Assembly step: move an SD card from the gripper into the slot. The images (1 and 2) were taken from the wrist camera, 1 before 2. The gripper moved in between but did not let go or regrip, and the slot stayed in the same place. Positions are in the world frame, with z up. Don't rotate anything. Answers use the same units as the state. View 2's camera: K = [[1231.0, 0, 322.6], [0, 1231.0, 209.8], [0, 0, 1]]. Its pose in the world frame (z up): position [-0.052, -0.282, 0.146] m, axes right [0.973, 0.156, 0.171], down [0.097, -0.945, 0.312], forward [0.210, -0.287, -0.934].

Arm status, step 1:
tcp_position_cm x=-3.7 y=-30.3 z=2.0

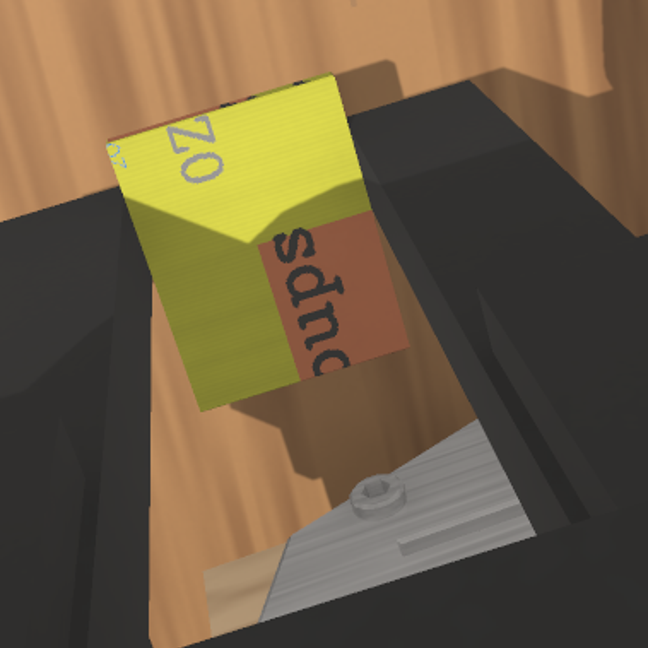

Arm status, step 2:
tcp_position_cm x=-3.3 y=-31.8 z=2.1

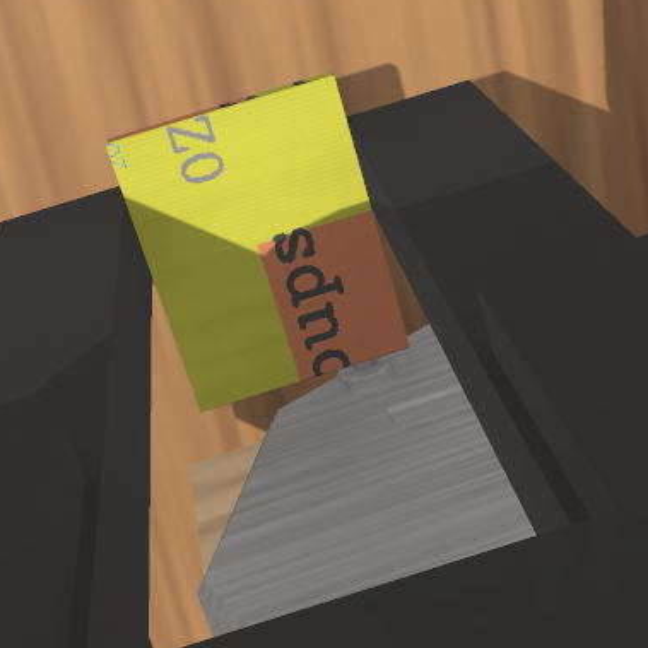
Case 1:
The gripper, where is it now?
x=-3.3 y=-31.8 z=2.1

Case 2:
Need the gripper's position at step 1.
x=-3.7 y=-30.3 z=2.0

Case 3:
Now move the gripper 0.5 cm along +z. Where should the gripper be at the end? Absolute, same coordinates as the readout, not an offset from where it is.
x=-3.3 y=-31.8 z=2.6
